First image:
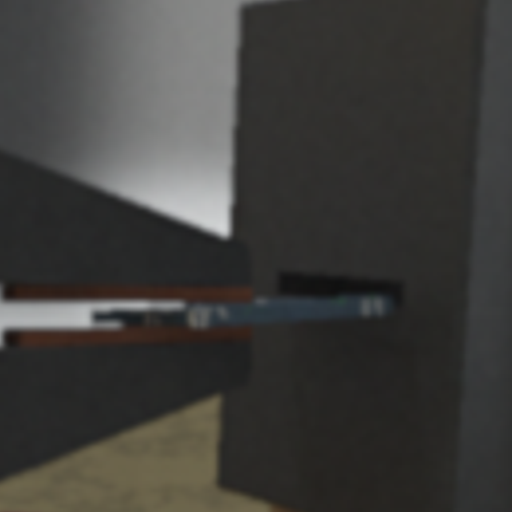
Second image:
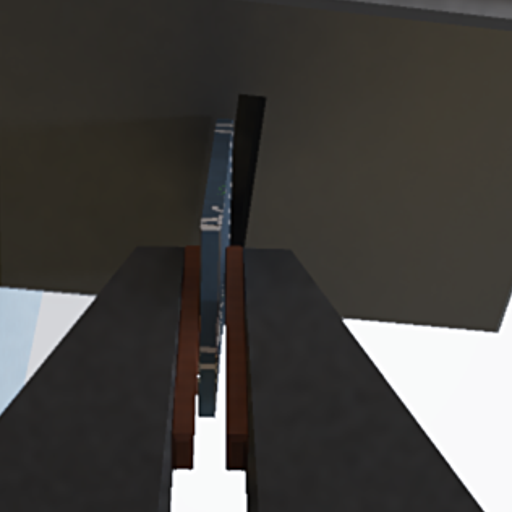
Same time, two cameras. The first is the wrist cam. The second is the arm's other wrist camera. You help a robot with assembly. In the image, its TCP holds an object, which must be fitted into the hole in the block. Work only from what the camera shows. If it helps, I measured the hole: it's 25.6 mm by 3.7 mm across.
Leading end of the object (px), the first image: [334, 305]
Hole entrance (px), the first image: [337, 288]
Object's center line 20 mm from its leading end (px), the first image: [217, 312]
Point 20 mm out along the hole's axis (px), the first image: [229, 287]
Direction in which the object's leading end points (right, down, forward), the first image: [0.77, -0.05, 0.63]
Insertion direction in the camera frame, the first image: [0.72, -0.01, 0.70]
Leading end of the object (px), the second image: [222, 201]
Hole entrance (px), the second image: [241, 181]
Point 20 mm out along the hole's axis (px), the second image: [242, 261]
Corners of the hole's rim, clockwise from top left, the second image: [238, 93], [266, 96], [243, 259], [217, 256]
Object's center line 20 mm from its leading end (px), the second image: [214, 273]
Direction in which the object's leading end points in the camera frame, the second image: [0.04, -0.47, 0.88]
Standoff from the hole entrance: 2.5 mm
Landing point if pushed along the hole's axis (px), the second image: [222, 192]
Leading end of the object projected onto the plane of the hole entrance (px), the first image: [346, 305]

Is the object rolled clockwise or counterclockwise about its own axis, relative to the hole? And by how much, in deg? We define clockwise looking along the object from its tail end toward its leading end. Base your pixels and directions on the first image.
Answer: 5° counterclockwise

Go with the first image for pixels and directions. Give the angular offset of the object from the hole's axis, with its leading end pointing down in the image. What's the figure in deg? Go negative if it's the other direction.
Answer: -3

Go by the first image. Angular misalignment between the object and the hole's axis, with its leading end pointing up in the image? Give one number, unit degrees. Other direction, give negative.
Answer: 3

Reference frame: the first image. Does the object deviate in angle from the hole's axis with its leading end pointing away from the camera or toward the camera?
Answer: Toward

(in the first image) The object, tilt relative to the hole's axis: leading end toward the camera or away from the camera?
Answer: Toward

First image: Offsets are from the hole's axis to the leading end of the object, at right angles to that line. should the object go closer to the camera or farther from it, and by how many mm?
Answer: farther from the camera, 1.9 mm

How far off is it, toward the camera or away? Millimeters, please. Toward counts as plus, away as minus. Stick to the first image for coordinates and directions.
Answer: +1.9 mm

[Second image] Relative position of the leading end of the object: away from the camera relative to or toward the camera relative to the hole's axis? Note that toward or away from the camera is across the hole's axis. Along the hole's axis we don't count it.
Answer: Away

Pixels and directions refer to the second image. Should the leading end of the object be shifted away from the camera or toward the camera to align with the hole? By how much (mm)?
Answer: 1.8 mm toward
